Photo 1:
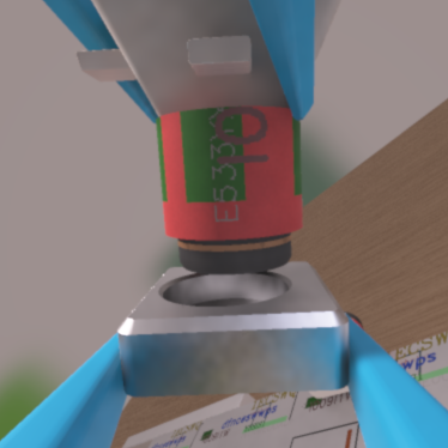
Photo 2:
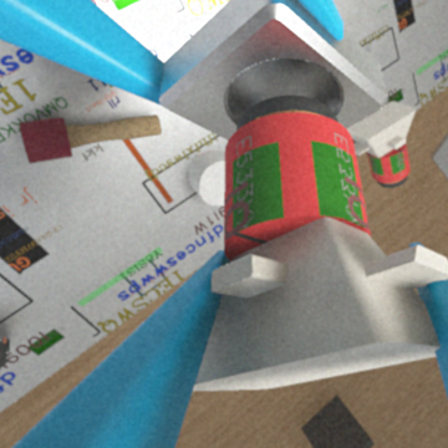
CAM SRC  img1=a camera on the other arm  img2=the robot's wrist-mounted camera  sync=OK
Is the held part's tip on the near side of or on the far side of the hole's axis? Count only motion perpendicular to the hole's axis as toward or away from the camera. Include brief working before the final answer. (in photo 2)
Photo 2: tip at [287, 128], hole at [284, 103]
Photo 1: tip at [236, 261], hole at [225, 284]
Let g be the gap along the axis, d the offset away from photo 2's camera, and s the offset to the right in photo 2
s ≈ 0.3 mm
In photo 2 it looks 7.1 mm out along the axis: 0.76 g + 0.65 d = 7.1
In photo 1 it looks 3.2 mm across the axis (right is positive): 0.71 d - 0.71 s = 3.2
Solving: g = 5.2 mm, d = 4.8 mm
Answer: Far side
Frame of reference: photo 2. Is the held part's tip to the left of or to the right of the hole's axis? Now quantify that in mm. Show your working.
Tip at [287, 128], hole at [284, 103]
Gap along the axis ≈ 5.3 mm
Pushed straight in, it lands at [286, 114]
Its miss has a component of 0.9 px right
Scale that way ≈ 3.43 px/mm
Offset = 0.9 / 3.43 = 0.3 mm
Answer: Right, 0.3 mm
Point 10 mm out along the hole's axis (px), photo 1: [223, 247]
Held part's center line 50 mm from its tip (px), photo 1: [225, 62]
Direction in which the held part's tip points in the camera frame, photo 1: [0.05, 0.98, 0.18]
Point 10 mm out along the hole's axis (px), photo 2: [287, 131]
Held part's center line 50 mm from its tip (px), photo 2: [303, 301]
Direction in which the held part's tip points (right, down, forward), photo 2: [-0.10, -0.85, 0.51]
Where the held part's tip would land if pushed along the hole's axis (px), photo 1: [237, 280]
